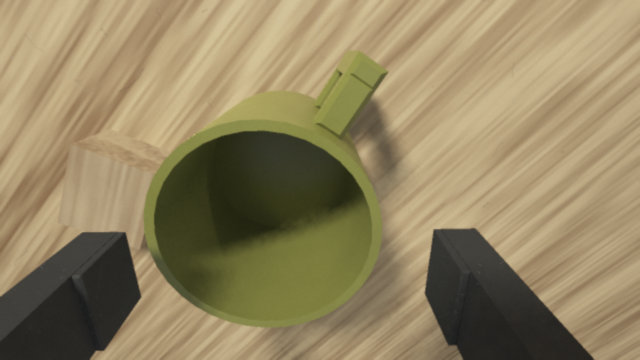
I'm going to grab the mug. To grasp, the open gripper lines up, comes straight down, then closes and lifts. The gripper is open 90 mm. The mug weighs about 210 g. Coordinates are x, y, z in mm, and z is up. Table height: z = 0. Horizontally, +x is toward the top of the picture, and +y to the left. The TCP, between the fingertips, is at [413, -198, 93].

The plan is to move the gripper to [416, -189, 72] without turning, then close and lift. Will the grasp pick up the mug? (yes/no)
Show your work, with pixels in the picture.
Open fingertips: [137, 220] and [386, 218]
Their height above the table: 72 mm
Way in: clear.
The fingers overlap it by 5 mm from their tips.
Width at the pads: 82 mm
Once gripped, the pads press on it head-on.
Weight: about 210 g
Center of mass: [283, 177], 7 mm horizontally from the middle of where it's gripped
The pads can hold that.
Answer: yes
